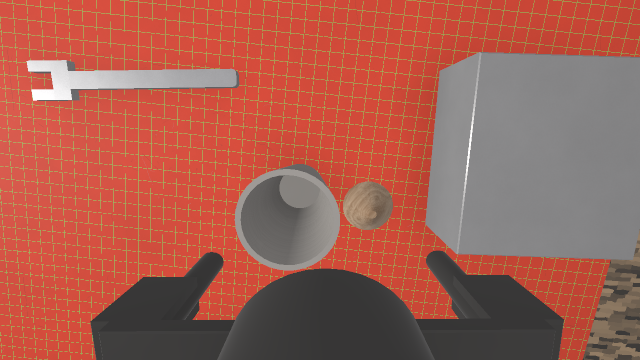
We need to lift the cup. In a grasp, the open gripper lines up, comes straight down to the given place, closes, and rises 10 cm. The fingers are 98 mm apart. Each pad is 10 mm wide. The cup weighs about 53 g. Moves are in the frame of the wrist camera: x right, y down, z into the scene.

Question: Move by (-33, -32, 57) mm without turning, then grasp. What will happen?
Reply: It's held firmly, and lifts cleanly.
